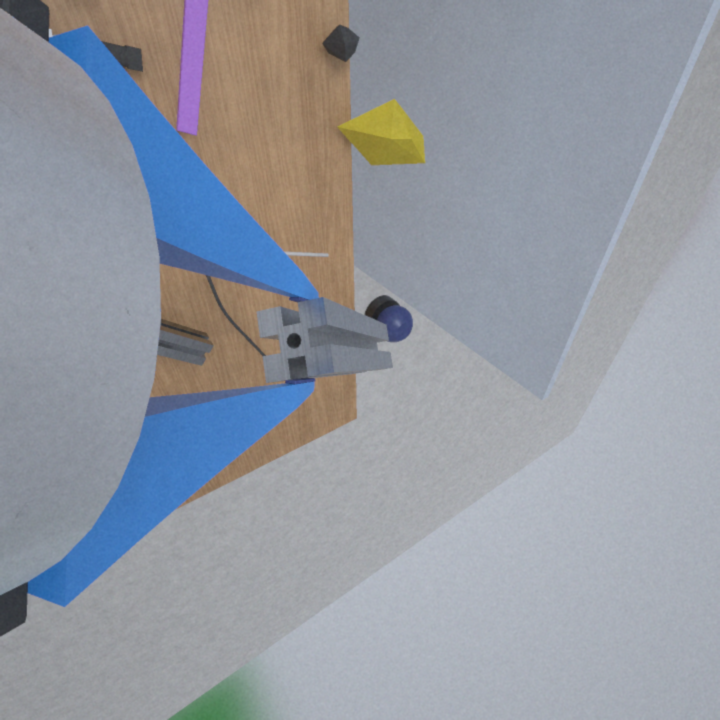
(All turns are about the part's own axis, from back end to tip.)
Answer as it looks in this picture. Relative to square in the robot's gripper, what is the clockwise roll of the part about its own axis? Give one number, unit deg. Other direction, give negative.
-12

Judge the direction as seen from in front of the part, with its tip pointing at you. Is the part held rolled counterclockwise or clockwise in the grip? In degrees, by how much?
clockwise, 12 degrees

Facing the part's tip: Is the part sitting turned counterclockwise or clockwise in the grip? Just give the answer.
clockwise
